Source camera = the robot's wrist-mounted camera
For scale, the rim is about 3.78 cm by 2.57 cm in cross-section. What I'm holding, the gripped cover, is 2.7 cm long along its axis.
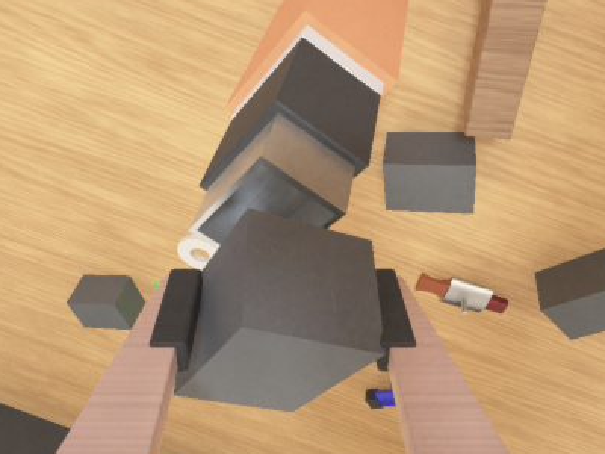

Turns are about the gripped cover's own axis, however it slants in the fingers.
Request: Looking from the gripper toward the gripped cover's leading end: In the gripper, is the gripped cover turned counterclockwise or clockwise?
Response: Clockwise
